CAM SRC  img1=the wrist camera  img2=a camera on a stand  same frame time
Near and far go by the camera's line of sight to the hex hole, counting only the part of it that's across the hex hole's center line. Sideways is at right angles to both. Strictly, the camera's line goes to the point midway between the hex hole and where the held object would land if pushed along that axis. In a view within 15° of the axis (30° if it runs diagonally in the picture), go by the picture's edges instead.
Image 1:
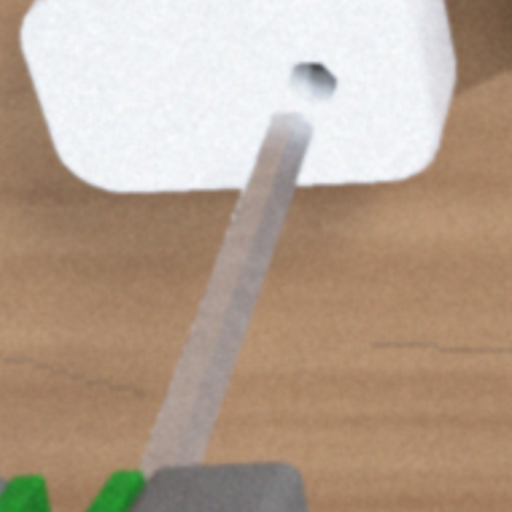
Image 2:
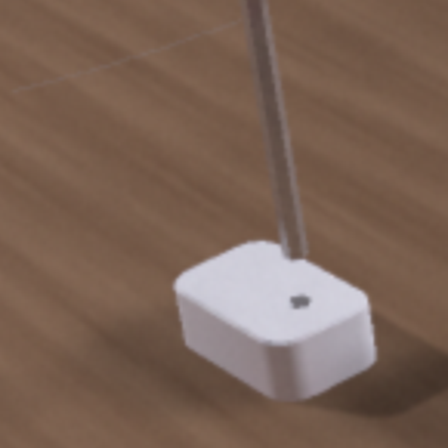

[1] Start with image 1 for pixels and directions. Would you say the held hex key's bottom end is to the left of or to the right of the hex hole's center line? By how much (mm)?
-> 0.3 mm left

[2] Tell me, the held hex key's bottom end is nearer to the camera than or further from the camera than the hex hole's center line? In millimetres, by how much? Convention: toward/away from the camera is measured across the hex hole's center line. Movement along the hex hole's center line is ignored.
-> 0.7 mm nearer

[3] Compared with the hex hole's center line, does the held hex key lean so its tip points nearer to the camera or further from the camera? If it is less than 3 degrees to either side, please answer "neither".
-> neither
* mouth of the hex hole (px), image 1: (312,82)
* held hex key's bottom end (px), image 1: (291,127)
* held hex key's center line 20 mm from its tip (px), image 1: (224,313)
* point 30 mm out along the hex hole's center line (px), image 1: (214,357)
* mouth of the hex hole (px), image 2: (298,302)
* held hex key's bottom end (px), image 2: (295,256)
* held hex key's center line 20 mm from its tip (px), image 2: (273,121)
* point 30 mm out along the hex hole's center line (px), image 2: (264,101)
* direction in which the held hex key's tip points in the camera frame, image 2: [0.11, 0.81, 0.58]
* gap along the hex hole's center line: 6.8 mm
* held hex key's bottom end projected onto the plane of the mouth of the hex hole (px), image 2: (303,299)
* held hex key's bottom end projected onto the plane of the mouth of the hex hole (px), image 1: (310,73)

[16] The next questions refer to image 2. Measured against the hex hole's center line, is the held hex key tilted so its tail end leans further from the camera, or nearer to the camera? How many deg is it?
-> 0 degrees
